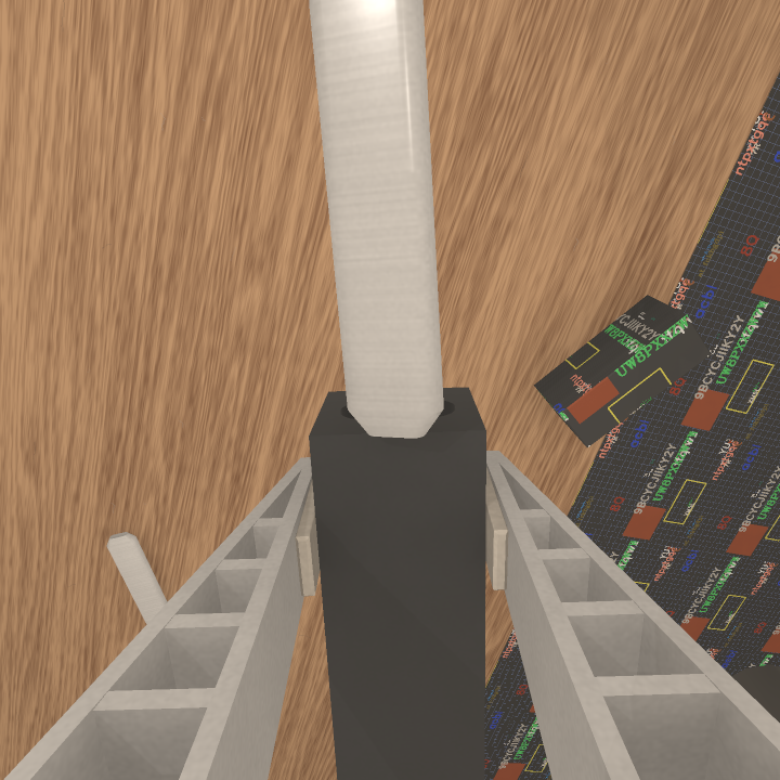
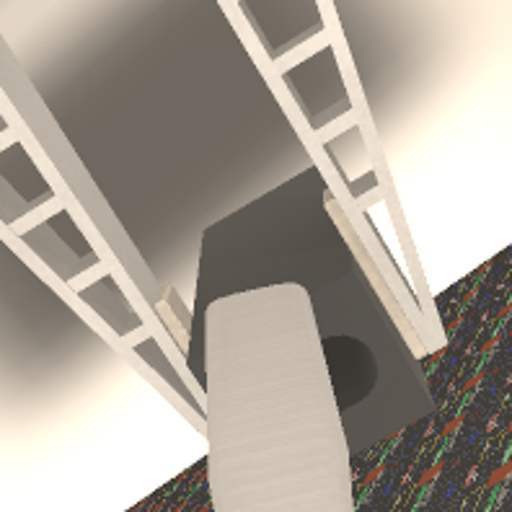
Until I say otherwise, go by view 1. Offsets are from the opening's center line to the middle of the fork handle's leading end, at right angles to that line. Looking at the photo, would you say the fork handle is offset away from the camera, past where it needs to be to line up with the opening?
No

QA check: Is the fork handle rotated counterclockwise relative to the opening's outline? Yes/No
No

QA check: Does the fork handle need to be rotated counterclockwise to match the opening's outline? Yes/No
Yes

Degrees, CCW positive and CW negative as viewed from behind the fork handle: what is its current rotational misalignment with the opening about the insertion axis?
-18°

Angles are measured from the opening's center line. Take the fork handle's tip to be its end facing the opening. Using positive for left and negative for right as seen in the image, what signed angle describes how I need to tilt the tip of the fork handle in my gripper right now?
2°
